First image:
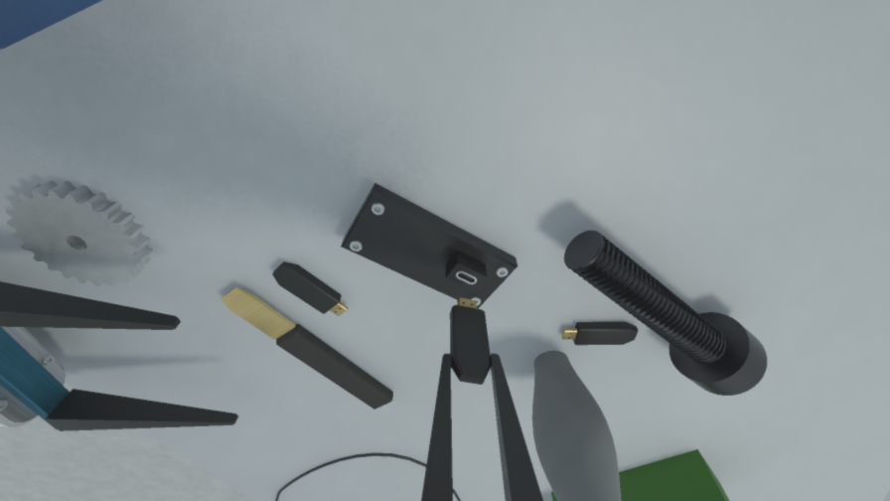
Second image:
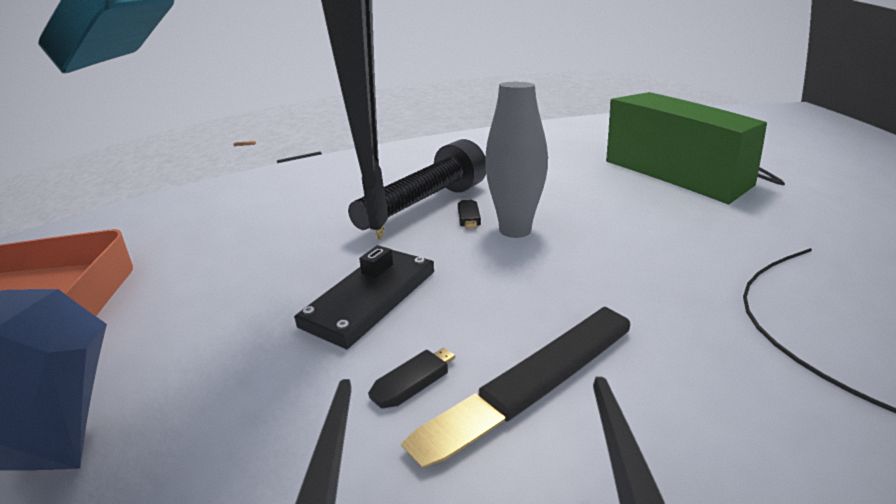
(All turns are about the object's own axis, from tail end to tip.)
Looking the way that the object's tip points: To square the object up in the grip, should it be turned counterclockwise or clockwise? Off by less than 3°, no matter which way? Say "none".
counterclockwise
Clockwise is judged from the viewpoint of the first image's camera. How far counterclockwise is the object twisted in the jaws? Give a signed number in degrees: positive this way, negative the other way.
-14
